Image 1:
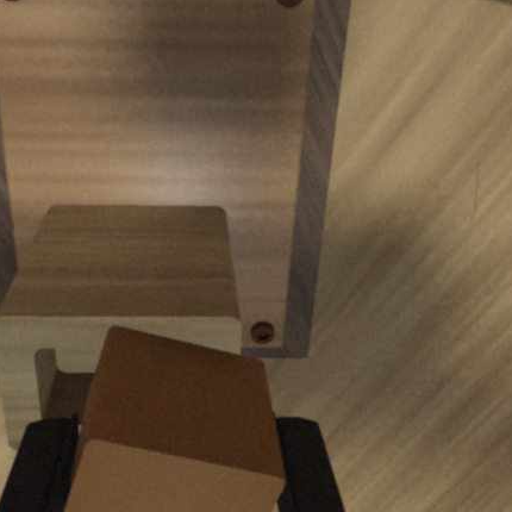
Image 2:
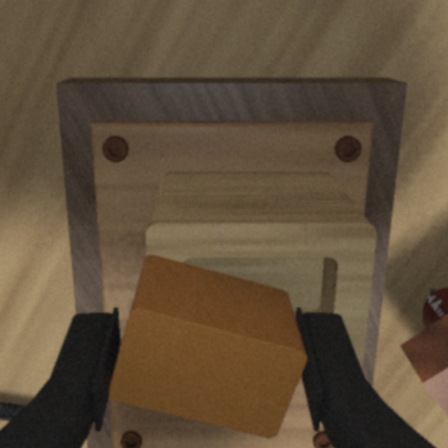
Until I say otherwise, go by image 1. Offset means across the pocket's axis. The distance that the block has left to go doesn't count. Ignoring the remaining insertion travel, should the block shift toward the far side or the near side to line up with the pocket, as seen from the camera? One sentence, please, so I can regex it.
It should shift toward the far side.

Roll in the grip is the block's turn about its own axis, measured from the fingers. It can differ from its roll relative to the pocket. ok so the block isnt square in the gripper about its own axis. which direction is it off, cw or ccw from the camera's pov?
cw

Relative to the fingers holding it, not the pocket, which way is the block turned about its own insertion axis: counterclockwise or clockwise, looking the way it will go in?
Clockwise

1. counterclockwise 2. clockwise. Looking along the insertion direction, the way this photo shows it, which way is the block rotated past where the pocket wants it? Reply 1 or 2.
2

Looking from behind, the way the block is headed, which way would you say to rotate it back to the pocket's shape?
Counterclockwise.

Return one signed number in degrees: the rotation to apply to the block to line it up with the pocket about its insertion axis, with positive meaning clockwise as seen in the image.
-16

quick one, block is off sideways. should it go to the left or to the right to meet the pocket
to the left

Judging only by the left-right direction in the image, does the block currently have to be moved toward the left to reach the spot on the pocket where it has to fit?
Yes

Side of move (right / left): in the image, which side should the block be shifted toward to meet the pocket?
Left
